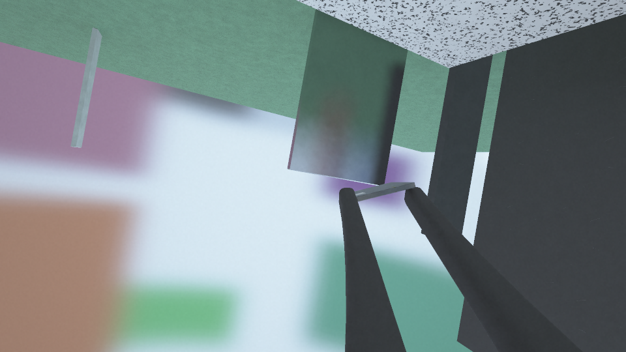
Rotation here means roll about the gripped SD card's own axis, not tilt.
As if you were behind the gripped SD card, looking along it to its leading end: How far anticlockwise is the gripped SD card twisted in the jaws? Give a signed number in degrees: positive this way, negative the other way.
13.5
